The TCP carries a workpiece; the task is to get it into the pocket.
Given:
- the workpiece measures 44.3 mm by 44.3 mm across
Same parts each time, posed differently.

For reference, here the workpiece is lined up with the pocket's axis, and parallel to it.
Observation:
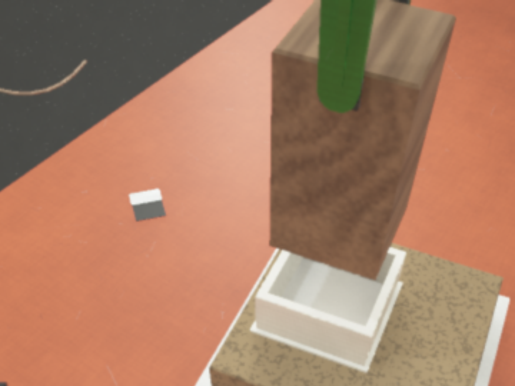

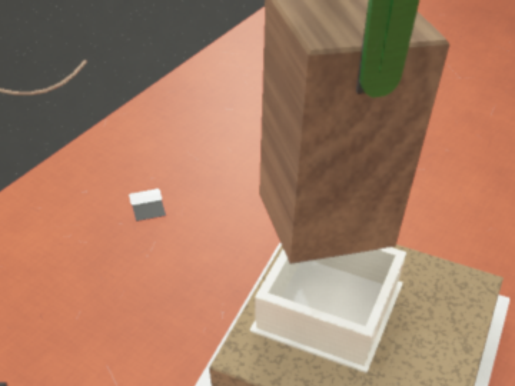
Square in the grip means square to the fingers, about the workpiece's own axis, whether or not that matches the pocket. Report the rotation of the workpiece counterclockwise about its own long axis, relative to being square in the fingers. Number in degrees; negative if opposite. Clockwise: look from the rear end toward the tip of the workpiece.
0

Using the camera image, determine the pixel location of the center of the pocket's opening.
(333, 273)

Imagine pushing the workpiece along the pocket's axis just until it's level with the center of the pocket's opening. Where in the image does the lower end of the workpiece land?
(319, 268)

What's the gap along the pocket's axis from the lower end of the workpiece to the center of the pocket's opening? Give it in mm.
28.6 mm

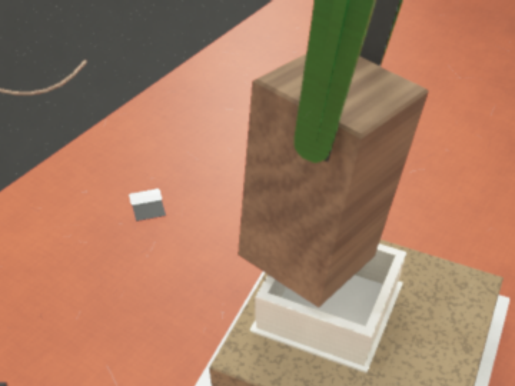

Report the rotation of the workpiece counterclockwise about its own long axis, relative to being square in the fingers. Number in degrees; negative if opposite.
-16

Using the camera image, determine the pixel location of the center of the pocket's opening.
(333, 273)

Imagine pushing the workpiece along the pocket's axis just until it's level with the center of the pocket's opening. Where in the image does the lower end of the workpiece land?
(306, 264)

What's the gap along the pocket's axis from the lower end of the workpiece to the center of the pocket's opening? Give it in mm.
5.1 mm

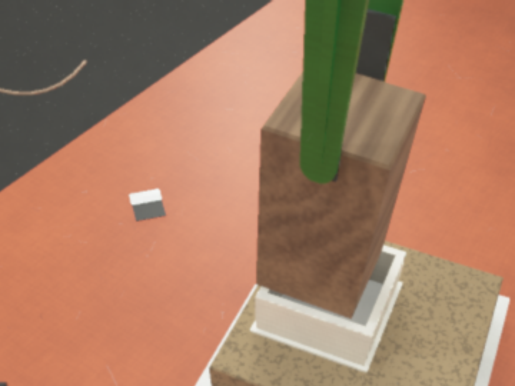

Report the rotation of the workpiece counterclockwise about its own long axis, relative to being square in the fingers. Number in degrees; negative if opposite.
0

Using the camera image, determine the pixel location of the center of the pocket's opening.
(333, 273)

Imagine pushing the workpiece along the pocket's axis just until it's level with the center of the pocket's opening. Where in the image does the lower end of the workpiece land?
(320, 269)

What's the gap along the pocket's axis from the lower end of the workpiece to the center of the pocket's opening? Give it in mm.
1.1 mm

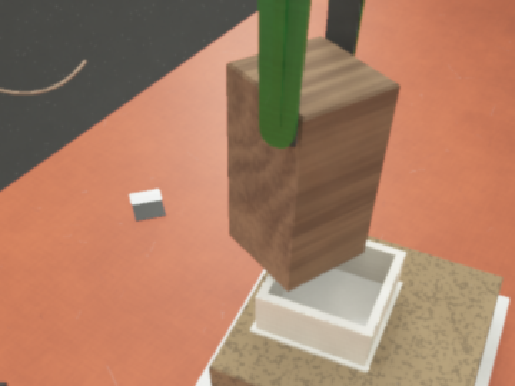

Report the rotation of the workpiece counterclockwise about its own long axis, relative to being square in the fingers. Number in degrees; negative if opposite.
-30

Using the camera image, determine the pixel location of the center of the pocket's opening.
(333, 273)

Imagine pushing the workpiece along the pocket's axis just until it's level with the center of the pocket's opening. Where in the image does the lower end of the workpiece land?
(295, 248)

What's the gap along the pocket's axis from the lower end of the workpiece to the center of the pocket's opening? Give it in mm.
2.3 mm

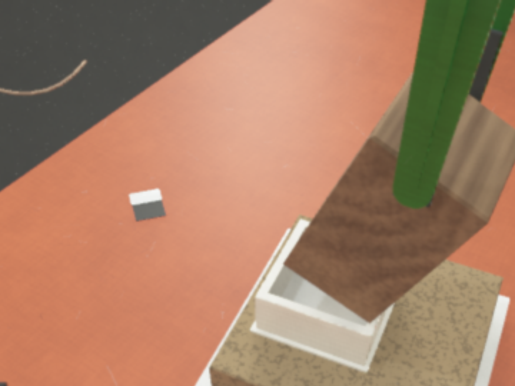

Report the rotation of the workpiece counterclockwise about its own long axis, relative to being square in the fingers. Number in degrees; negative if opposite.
1

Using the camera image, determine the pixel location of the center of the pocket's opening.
(333, 273)

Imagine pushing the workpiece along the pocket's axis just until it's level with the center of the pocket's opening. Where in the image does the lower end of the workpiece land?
(344, 274)

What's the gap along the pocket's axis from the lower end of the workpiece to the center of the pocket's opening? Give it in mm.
10.4 mm

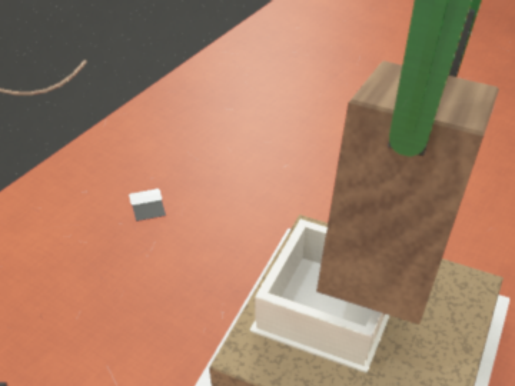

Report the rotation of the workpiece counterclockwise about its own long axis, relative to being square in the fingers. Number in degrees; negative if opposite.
0

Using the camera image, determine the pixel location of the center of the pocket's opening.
(333, 273)

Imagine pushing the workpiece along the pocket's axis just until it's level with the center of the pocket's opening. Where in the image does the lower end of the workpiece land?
(377, 288)

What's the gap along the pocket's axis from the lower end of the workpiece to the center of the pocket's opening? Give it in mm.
5.6 mm

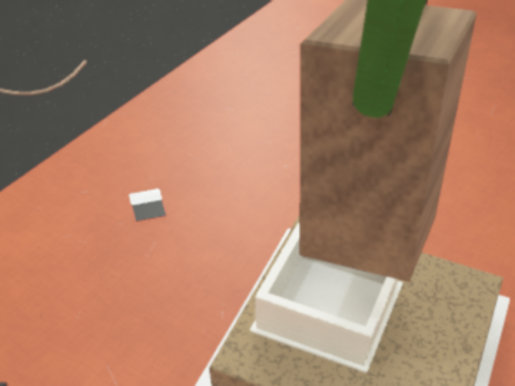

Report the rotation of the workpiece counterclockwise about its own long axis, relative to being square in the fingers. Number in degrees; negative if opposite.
-4

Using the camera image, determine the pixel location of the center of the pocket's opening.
(333, 273)

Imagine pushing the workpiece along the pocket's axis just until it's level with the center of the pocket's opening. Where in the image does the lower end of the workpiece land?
(360, 281)

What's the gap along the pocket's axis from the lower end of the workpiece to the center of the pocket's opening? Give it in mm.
27.2 mm
